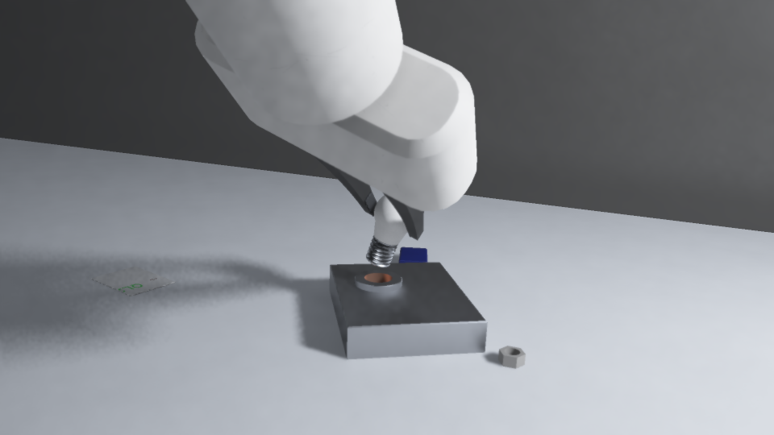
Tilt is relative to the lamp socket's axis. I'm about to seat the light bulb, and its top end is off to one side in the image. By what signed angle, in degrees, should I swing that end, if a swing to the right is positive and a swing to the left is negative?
-17.5°
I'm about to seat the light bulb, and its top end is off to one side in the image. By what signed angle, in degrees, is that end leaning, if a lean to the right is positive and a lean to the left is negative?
17.5°
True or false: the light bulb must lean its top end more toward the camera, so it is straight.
False
